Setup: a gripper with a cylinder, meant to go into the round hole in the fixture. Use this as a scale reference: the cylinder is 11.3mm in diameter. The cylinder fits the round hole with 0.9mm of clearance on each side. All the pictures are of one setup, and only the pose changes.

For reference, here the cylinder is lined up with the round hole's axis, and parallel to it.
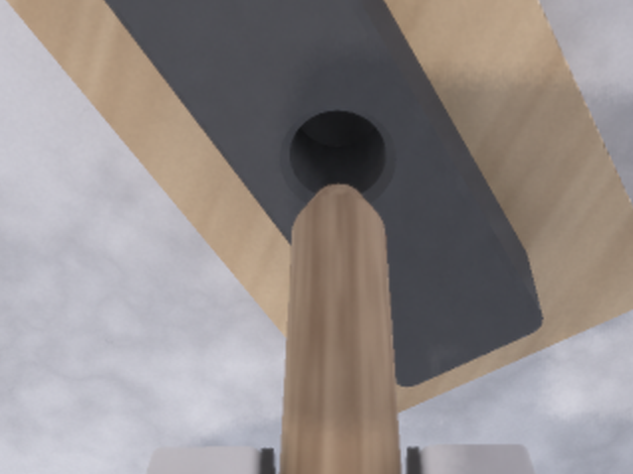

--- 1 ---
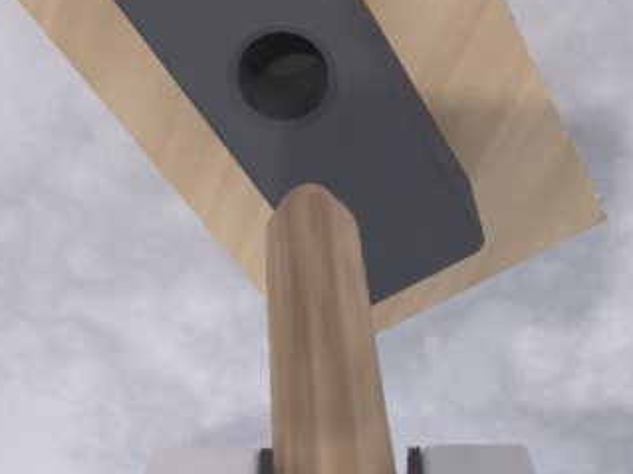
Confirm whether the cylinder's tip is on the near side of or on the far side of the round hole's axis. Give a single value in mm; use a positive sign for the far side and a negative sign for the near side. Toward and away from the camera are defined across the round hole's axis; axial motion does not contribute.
4.0
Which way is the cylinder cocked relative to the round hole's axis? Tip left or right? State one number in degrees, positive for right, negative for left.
-2
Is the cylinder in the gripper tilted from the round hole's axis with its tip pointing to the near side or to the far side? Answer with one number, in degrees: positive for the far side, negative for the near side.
0
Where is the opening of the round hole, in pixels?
x=282, y=81
